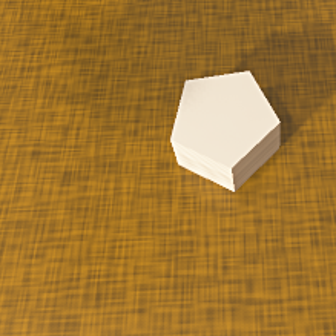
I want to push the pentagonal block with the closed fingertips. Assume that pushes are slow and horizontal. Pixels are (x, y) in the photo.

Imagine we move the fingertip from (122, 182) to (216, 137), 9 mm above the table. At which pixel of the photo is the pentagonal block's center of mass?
(225, 128)

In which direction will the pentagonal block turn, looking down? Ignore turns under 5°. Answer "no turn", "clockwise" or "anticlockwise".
no turn
